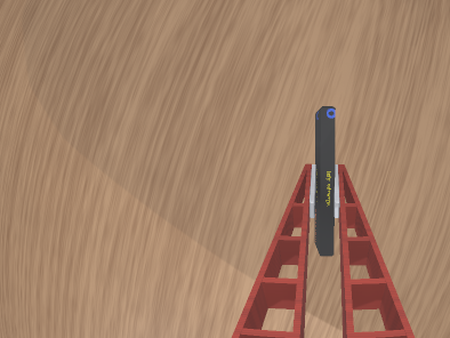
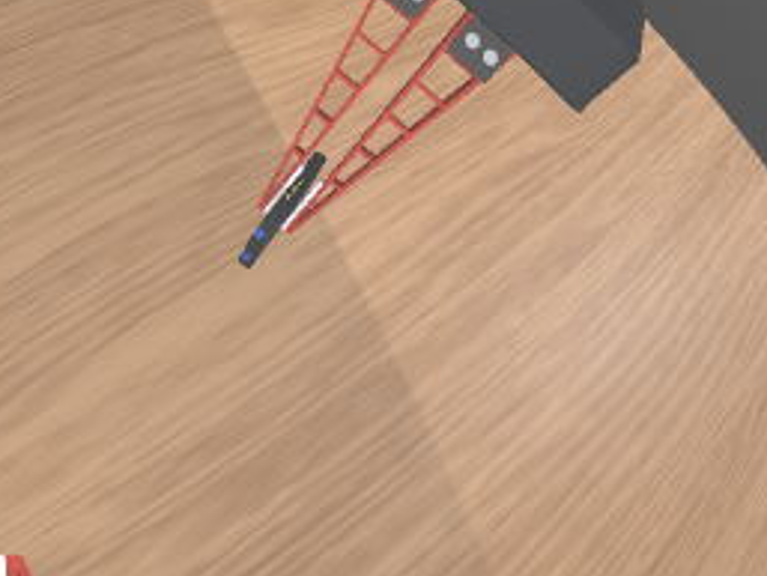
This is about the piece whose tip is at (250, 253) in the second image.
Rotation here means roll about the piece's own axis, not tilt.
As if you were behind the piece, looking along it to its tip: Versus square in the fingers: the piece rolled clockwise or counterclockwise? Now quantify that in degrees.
8 degrees clockwise
